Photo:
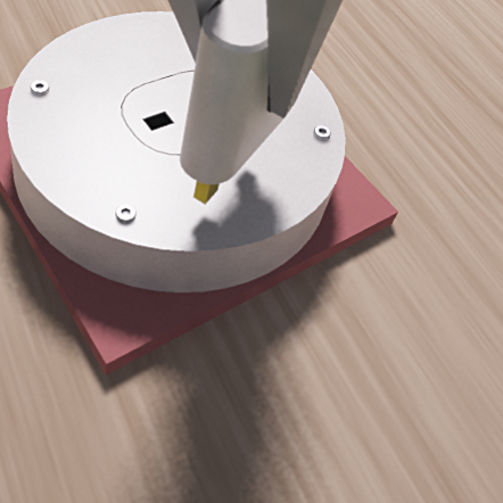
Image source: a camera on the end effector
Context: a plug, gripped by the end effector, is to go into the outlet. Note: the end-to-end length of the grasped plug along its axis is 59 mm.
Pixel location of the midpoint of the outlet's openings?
[189, 110]
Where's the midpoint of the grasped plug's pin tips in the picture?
[226, 170]
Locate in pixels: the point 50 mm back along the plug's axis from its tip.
[262, 28]
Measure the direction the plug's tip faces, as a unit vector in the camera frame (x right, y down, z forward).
[-0.18, 0.65, 0.74]
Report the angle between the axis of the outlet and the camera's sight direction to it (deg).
47 degrees
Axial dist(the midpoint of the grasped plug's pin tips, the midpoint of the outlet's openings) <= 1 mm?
No
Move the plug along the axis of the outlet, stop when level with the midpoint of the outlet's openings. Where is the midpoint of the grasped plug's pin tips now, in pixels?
[223, 185]
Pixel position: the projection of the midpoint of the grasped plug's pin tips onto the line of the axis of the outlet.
[191, 95]
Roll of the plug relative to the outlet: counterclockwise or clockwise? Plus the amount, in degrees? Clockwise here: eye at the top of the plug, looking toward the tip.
Counterclockwise, 24 degrees
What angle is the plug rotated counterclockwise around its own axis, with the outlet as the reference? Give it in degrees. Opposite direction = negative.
24
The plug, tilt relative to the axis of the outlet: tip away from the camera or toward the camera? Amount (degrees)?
Away, 1 degree
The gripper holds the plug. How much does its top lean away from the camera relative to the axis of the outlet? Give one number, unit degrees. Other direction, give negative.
-1
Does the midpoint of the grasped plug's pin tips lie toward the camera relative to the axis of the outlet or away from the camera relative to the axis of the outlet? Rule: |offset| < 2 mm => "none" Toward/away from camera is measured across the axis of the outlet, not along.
Toward
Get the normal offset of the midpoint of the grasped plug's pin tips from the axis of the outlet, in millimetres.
31.3 mm
